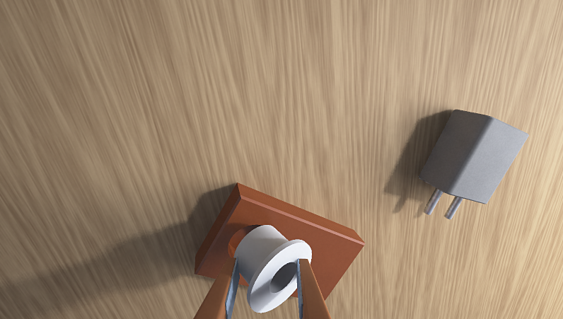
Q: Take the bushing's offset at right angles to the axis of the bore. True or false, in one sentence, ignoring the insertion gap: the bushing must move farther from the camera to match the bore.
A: True, it must move farther from the camera.
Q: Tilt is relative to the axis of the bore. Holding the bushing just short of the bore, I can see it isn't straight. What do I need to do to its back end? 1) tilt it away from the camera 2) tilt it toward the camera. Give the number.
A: 2
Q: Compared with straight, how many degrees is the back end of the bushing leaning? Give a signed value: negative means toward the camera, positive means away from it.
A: +10°
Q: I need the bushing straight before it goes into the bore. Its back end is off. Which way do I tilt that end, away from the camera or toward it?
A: Toward the camera.
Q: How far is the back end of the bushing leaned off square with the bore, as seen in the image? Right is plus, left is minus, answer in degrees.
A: 23°
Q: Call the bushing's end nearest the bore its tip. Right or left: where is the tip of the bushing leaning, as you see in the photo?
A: left
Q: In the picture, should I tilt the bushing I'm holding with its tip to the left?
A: No
